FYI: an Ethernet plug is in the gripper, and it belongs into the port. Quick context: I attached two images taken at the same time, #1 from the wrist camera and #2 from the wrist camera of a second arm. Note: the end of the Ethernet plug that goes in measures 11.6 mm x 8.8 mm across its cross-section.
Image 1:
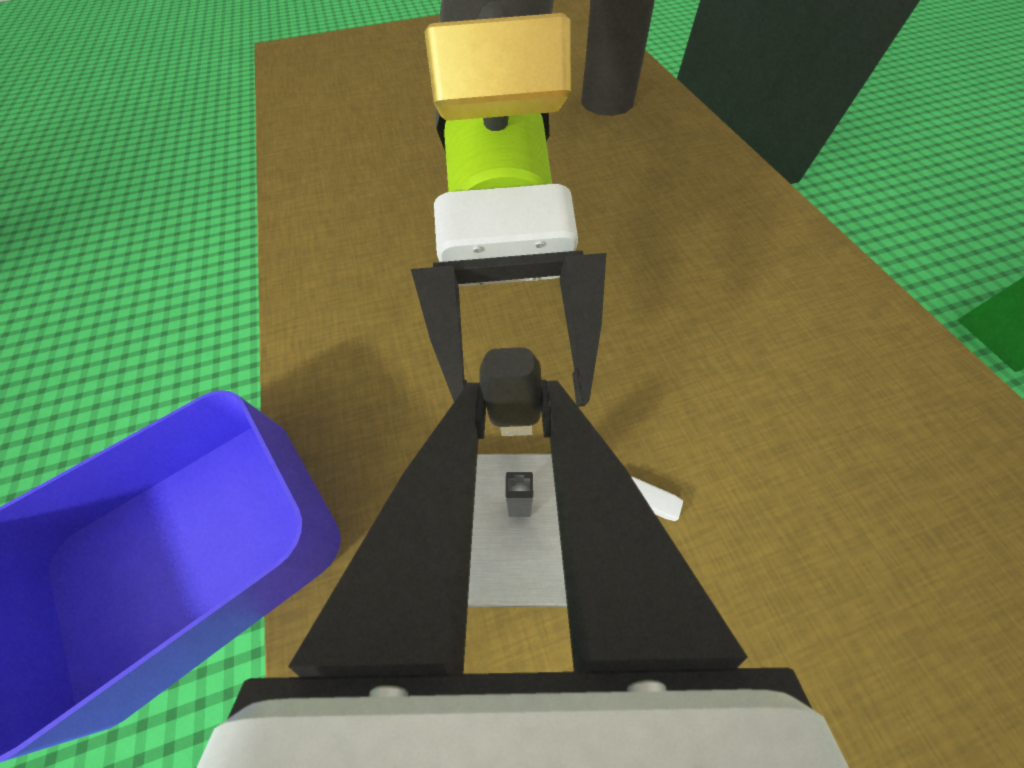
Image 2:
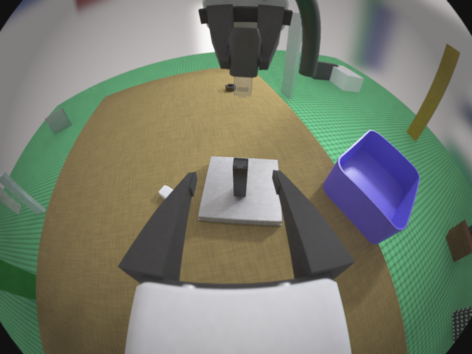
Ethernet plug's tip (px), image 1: (516, 427)
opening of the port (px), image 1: (519, 484)
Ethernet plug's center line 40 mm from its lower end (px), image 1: (510, 374)
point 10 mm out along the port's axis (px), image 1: (519, 479)
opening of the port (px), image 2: (240, 163)
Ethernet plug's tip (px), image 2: (242, 94)
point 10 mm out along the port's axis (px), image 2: (240, 156)
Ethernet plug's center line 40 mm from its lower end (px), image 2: (245, 37)
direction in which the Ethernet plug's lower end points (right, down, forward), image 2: [-0.02, 0.60, 0.80]
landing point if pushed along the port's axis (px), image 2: (241, 164)
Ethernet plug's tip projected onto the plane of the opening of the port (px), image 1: (518, 481)
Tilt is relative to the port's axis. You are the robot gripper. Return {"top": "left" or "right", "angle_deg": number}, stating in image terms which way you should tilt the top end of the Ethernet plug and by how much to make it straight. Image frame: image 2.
{"top": "left", "angle_deg": 2}
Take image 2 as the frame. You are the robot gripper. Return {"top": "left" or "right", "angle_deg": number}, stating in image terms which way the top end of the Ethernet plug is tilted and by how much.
{"top": "right", "angle_deg": 2}
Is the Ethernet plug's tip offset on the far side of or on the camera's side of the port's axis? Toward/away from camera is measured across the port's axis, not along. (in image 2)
camera's side
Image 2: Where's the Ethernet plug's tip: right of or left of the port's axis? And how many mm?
right, 0.6 mm
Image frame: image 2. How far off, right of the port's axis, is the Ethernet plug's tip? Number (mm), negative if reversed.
0.6
